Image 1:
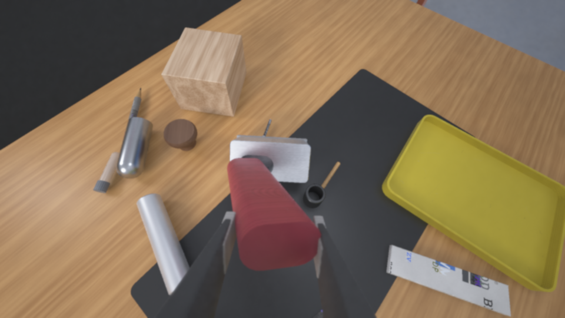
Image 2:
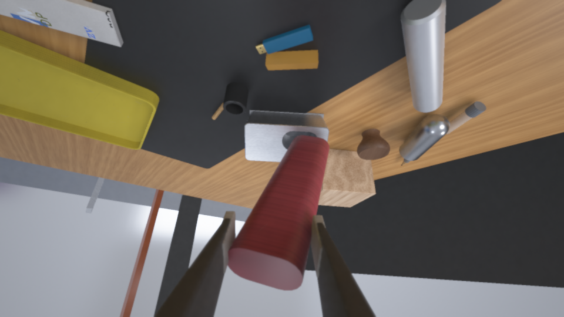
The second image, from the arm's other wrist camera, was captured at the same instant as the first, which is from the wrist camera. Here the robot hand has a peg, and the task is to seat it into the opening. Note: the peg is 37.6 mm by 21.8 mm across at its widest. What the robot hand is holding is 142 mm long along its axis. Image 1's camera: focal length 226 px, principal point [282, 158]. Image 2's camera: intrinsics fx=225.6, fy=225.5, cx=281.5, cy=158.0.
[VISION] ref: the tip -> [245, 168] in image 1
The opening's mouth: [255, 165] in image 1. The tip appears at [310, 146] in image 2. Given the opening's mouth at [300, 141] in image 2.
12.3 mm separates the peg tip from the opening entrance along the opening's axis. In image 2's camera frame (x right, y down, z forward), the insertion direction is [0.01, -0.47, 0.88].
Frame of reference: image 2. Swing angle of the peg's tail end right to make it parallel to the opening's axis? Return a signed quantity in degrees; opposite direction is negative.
+14
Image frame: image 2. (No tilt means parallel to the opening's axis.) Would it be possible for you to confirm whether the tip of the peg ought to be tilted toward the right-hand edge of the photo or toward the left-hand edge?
It ought to be tilted toward the left-hand edge.
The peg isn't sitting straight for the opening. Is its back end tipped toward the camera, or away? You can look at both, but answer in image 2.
Toward
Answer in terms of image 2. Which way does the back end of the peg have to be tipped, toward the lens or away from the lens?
Away from the lens
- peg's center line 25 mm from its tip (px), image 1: [248, 174]
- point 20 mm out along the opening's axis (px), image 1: [253, 170]
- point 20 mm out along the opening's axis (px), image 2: [301, 149]
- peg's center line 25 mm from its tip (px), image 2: [306, 157]
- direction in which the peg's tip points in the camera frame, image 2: [0.26, -0.44, 0.86]
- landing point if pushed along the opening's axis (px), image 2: [309, 141]
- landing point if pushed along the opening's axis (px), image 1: [247, 165]
